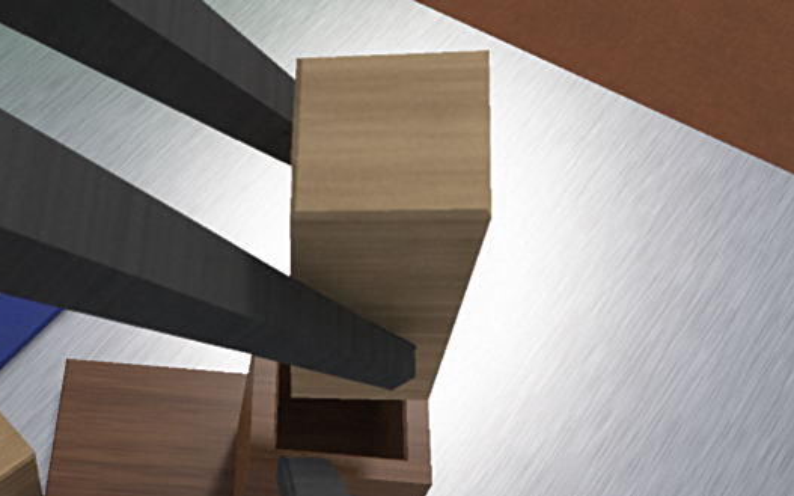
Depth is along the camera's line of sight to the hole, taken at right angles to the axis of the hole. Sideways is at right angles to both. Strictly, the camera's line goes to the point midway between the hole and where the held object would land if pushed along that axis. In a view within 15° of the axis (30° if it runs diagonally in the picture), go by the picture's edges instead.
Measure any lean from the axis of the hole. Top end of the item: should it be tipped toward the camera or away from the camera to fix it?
away
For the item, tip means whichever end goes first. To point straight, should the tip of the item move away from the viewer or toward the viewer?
toward
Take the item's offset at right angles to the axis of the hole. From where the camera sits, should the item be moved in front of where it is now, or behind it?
behind
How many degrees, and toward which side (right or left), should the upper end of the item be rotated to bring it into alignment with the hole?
4° to the right
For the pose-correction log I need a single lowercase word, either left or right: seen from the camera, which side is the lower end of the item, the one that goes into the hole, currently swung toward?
right
